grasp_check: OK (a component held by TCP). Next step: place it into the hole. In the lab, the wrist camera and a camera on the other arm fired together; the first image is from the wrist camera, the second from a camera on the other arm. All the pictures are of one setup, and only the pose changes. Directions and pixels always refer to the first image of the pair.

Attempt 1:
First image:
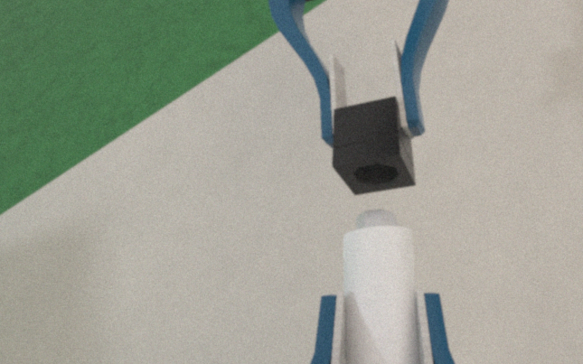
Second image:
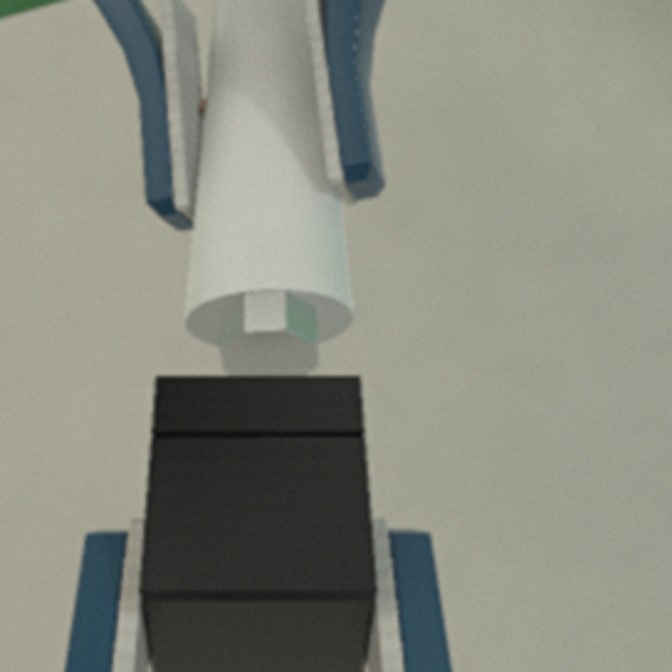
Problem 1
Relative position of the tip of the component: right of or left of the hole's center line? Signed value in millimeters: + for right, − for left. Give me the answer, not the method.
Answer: -0.2
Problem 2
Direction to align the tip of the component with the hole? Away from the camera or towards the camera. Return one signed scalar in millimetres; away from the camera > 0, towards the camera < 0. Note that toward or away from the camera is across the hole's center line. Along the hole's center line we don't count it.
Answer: -4.5
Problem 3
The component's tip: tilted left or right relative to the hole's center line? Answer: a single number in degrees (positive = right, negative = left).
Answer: 0
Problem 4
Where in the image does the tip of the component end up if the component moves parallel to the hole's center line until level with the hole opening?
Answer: (375, 182)

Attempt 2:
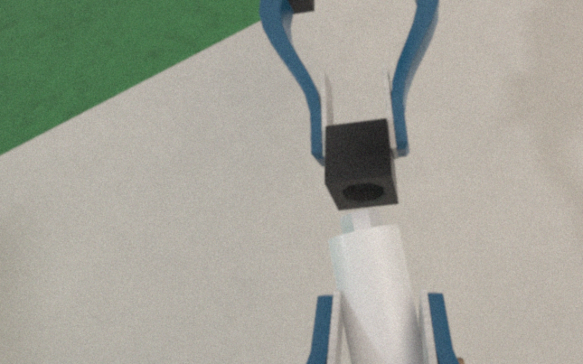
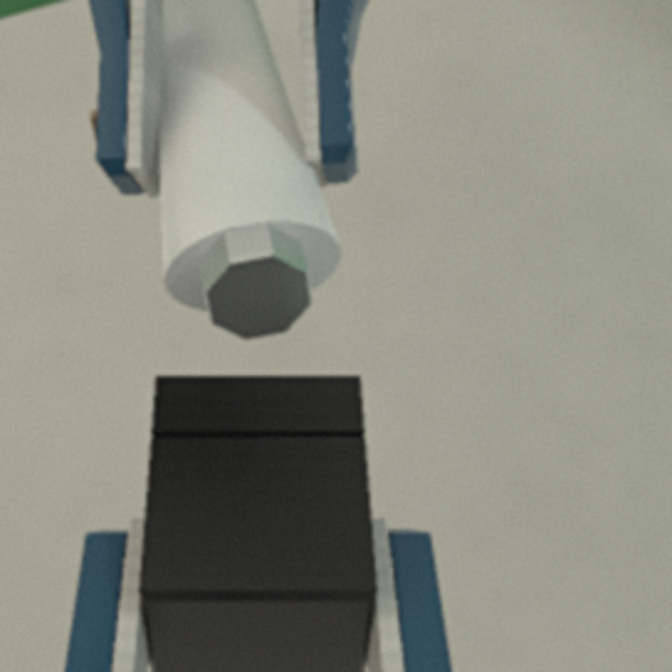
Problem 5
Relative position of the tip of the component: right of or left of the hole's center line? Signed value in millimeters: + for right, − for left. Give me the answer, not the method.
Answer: -1.5
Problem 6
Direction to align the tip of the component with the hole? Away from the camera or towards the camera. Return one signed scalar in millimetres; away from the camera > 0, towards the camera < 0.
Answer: +9.5
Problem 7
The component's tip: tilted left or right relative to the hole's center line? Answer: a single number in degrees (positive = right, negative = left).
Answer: -9
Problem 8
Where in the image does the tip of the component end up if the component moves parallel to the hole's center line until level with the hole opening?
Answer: (358, 181)

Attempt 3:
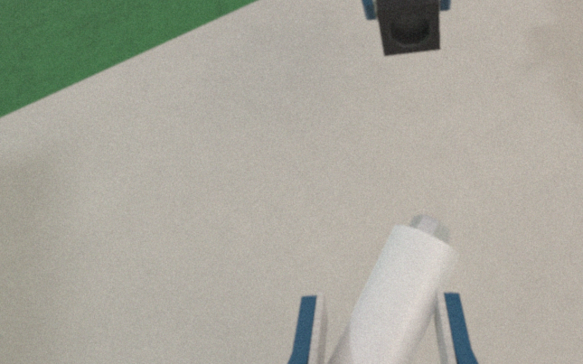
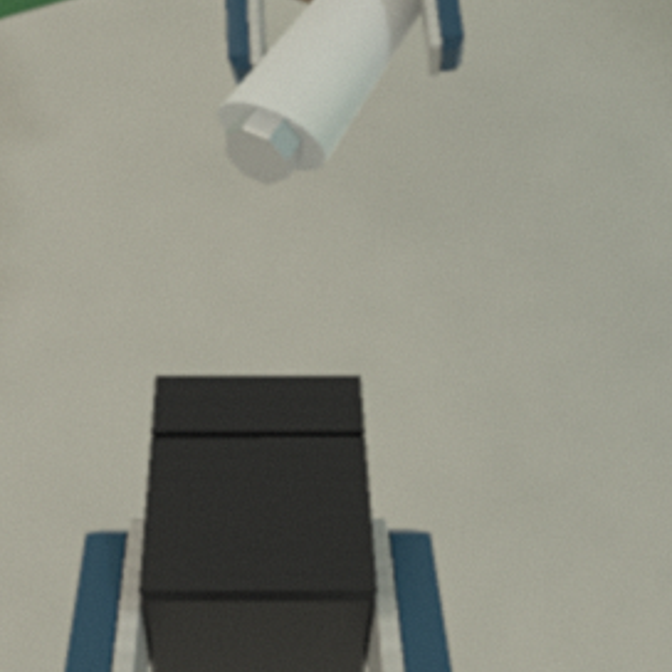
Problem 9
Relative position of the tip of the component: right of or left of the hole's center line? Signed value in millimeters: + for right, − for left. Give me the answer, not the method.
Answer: +0.2
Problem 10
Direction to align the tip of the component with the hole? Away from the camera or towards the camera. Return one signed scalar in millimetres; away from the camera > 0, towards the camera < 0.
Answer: -25.3
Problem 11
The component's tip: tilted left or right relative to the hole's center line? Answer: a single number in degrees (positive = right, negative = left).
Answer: +29
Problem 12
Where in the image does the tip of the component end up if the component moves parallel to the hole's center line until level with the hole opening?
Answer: (415, 76)

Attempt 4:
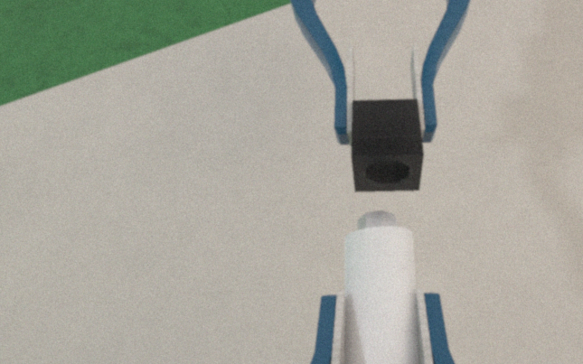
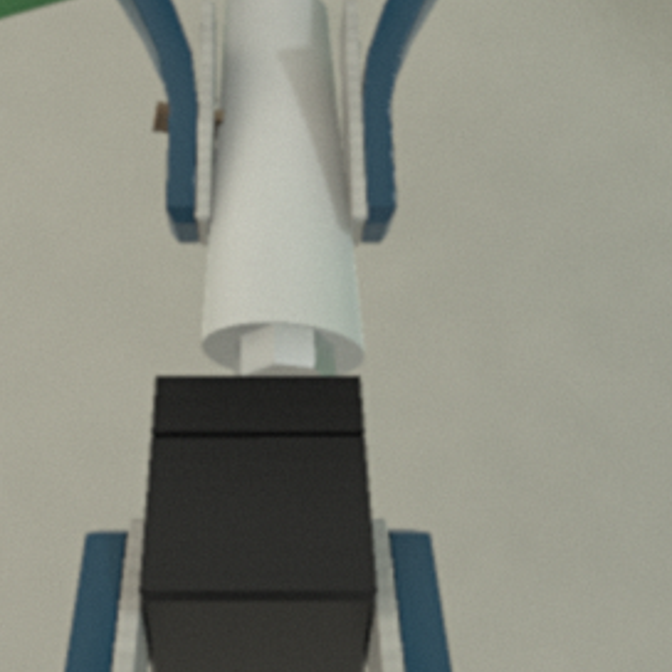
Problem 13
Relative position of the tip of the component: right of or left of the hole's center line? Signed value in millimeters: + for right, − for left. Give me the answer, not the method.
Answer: -3.6
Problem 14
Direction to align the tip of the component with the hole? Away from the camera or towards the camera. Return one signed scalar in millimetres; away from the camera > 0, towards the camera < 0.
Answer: -9.8
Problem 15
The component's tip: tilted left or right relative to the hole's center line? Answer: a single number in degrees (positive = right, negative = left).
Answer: 0
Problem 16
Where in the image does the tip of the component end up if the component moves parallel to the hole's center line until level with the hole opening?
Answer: (377, 189)

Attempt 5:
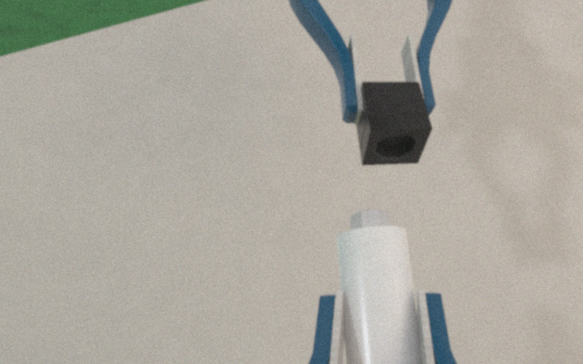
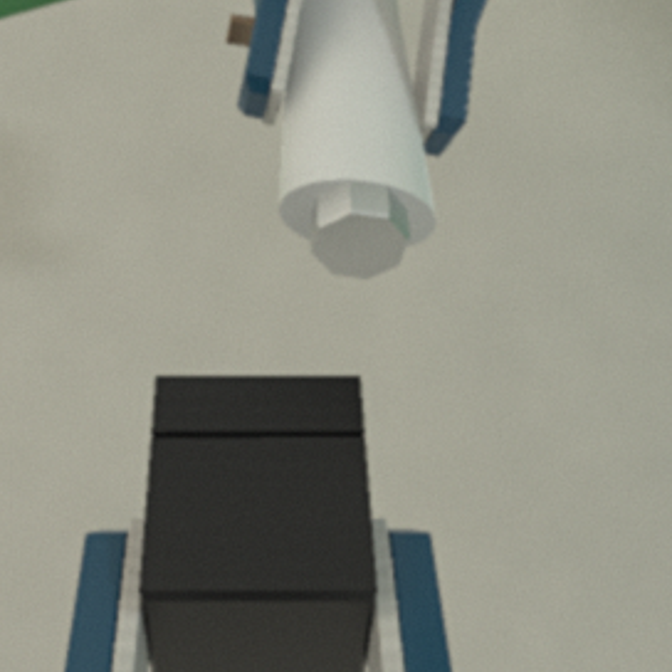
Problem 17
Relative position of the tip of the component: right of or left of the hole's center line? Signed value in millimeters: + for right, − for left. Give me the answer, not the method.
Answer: -13.3
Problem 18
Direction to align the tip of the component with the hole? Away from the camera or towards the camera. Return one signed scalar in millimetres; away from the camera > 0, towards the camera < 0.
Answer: +3.7
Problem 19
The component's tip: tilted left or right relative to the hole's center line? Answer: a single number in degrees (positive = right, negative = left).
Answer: +3
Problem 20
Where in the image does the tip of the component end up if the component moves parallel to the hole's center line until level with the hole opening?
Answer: (359, 148)
